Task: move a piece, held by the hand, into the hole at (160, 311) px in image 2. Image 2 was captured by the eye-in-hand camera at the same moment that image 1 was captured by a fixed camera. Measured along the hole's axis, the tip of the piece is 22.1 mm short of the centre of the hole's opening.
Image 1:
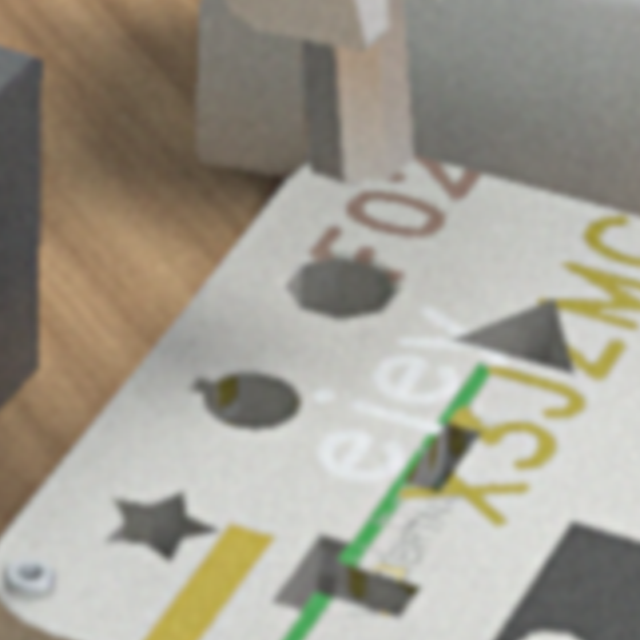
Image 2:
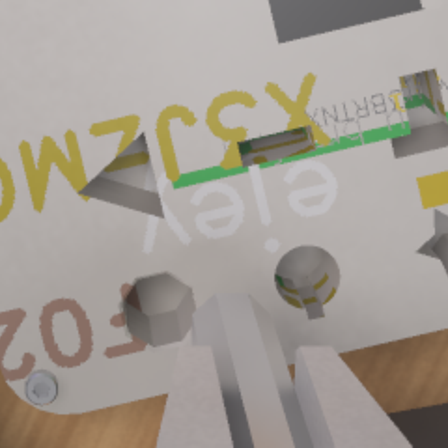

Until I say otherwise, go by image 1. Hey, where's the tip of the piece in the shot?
(359, 156)
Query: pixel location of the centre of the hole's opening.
(340, 284)
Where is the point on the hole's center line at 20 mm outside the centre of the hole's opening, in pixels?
(347, 118)
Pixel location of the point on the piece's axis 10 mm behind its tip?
(353, 67)
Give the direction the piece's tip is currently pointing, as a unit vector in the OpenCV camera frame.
[0.09, 0.93, 0.36]
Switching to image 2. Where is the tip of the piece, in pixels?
(230, 328)
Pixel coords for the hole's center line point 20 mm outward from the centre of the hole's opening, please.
(171, 372)
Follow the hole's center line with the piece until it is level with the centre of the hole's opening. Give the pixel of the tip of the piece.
(210, 266)
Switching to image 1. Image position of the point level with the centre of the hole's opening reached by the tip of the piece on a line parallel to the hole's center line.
(351, 342)
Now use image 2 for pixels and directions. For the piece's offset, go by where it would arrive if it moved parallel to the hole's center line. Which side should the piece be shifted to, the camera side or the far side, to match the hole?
The far side, 5 mm.
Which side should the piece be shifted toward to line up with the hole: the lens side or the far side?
the far side
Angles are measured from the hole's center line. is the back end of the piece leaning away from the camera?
yes
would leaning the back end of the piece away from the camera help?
no
